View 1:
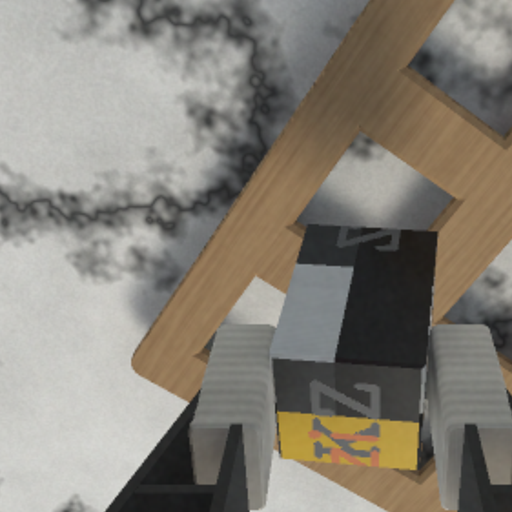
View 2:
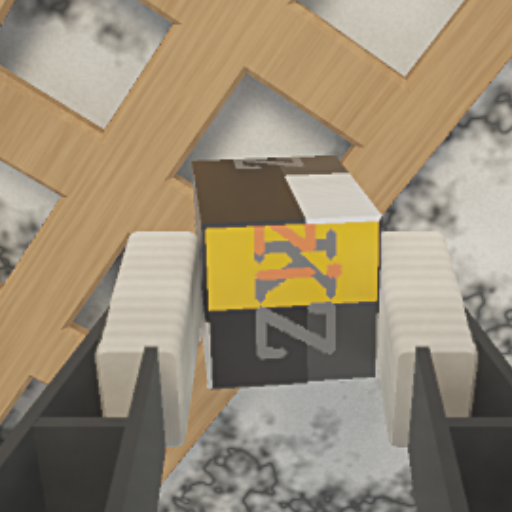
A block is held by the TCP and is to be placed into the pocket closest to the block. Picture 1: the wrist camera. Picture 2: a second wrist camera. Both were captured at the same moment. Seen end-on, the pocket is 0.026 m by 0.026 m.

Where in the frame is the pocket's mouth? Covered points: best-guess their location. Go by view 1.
(373, 213)

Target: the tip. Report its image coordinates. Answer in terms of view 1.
(372, 279)

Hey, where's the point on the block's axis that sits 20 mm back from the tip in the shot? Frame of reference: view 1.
(360, 346)

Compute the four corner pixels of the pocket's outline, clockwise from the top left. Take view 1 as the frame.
(360, 133), (457, 201), (386, 286), (292, 226)

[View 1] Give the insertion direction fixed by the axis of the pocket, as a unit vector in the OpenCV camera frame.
[0.02, -0.54, 0.84]

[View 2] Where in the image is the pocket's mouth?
(263, 164)

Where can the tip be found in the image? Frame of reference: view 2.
(265, 226)

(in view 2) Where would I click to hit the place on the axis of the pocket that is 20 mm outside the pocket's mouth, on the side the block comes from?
(264, 207)

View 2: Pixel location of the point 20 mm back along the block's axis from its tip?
(279, 264)

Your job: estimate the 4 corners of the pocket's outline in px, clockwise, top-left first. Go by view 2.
(246, 75), (356, 148), (280, 246), (172, 180)

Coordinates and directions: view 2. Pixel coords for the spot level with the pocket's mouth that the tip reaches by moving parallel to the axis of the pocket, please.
(264, 160)

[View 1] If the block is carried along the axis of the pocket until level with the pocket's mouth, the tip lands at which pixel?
(373, 217)

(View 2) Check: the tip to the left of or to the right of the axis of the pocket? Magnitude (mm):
0.1 mm right

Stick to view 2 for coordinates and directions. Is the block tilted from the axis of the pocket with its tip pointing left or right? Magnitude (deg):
6° left

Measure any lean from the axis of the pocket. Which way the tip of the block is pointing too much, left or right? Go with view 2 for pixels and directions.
It points too much to the left.

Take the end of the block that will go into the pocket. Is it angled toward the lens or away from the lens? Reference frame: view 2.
Away from the lens

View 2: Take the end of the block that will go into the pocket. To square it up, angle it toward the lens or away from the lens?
Toward the lens

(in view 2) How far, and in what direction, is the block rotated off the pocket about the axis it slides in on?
35 degrees counterclockwise

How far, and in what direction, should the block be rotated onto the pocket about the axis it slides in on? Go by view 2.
35 degrees clockwise

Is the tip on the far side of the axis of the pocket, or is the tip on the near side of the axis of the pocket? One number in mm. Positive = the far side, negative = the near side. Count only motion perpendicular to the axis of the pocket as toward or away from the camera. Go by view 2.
-0.8

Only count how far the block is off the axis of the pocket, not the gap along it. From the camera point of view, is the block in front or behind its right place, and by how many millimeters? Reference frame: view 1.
Behind, 0.8 mm
